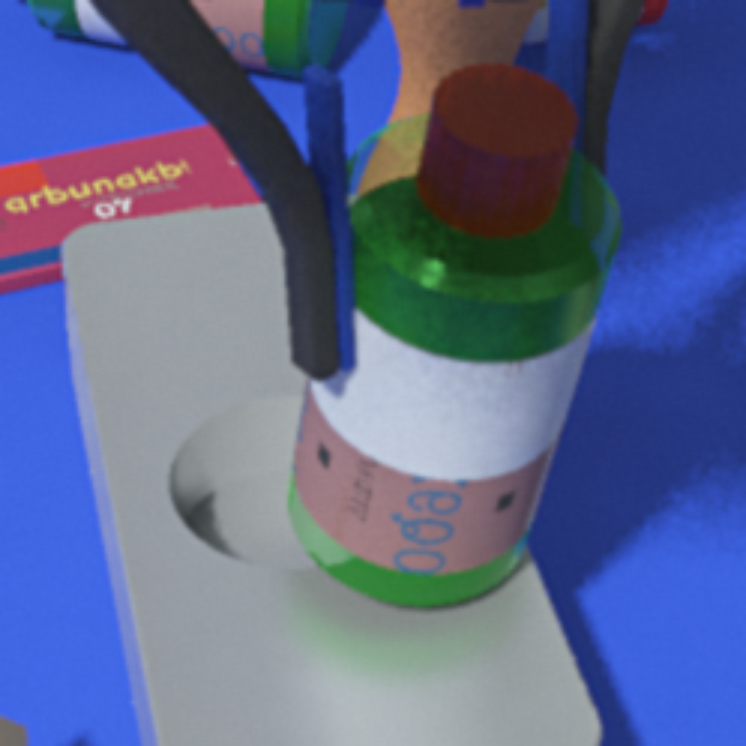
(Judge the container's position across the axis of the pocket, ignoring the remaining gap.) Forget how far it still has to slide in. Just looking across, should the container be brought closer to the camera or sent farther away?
farther away
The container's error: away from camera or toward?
Toward the camera.
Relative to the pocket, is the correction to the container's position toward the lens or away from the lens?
Away from the lens
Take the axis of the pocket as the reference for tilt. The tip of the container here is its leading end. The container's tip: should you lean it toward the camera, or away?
toward
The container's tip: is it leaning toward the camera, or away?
away
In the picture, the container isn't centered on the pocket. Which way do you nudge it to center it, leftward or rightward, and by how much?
Leftward, 16 mm
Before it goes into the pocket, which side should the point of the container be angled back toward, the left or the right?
It should be angled back toward the right.
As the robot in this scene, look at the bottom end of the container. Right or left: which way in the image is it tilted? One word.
left
